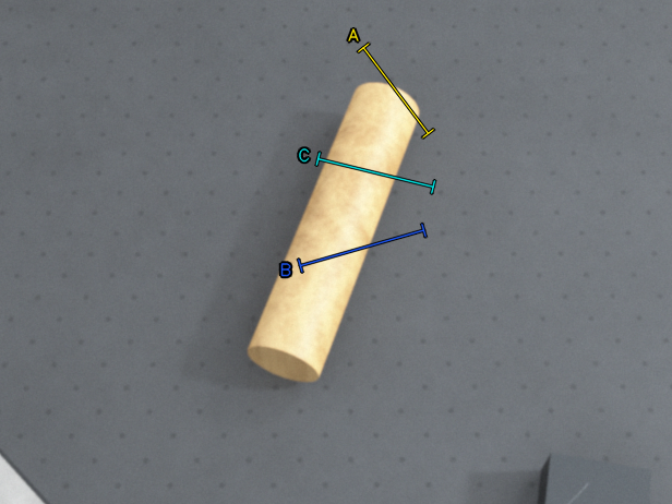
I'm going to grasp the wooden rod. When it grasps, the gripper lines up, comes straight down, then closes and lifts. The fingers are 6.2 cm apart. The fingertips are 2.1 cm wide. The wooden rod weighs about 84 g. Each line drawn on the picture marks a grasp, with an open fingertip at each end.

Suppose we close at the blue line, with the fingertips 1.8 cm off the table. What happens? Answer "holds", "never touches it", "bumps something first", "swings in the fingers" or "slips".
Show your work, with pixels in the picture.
Open fingertips: (300, 265) and (423, 230)
Way in: a finger hits the wooden rod at (305, 269).
Answer: bumps something first
